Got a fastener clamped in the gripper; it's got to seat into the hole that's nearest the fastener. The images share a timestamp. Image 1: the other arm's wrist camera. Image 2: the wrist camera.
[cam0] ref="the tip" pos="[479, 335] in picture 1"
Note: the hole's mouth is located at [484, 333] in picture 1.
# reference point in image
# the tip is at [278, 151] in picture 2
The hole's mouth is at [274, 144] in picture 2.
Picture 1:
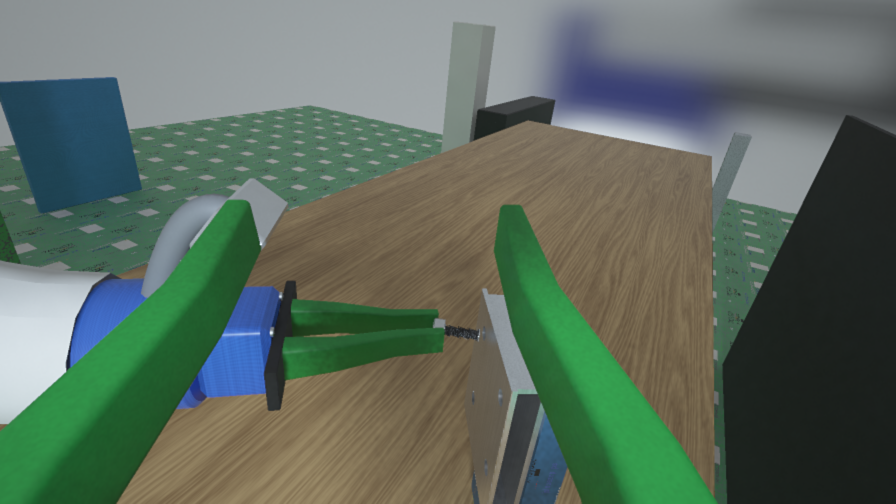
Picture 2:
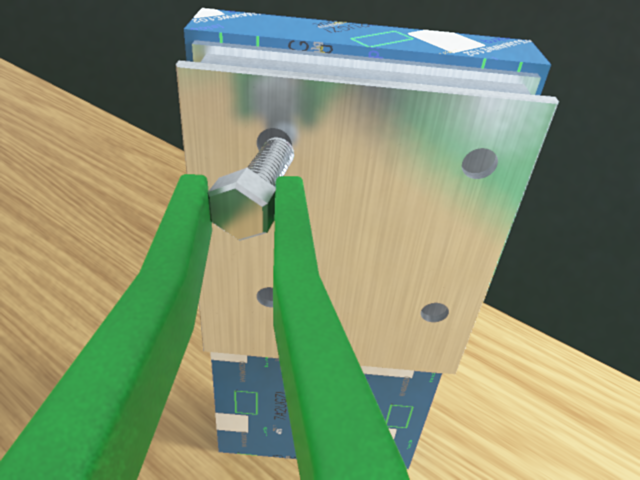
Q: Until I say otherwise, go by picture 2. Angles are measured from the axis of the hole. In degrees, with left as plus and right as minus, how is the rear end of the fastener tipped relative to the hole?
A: +11°

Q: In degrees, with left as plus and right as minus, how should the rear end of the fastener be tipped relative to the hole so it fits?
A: -11°
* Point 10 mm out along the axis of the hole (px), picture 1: [467, 333]
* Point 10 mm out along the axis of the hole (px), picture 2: [268, 164]
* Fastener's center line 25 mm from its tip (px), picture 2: [241, 207]
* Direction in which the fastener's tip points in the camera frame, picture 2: [0.24, -0.57, 0.78]
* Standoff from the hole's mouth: 3.2 mm
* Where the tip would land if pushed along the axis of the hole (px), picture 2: [280, 145]
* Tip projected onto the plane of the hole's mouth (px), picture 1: [484, 335]

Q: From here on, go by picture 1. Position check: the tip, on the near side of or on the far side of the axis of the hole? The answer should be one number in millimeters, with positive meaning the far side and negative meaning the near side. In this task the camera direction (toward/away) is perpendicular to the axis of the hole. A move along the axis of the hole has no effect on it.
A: -1.1
